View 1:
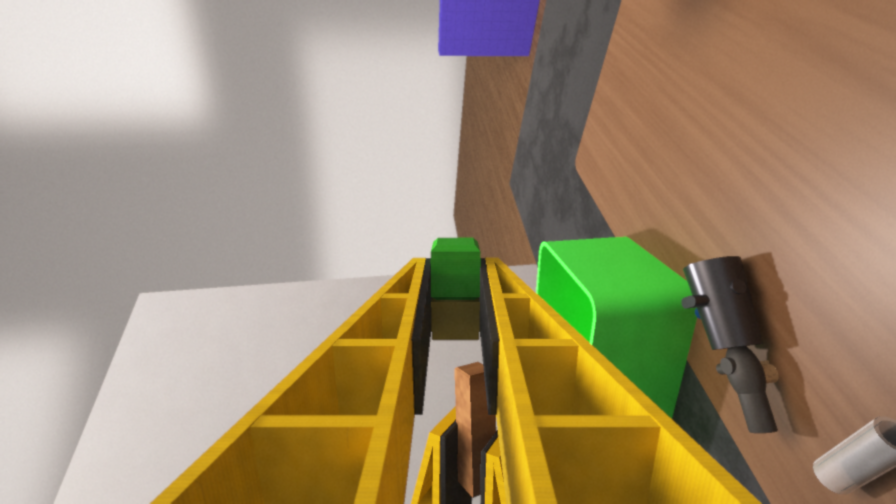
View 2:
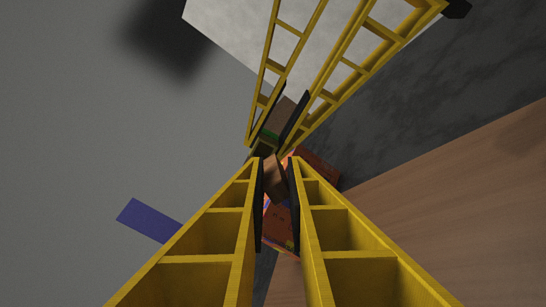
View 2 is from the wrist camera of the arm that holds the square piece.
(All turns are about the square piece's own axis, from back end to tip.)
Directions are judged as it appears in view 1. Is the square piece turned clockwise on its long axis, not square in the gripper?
Yes
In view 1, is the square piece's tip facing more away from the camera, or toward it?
Toward
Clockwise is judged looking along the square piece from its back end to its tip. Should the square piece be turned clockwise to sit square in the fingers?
Yes
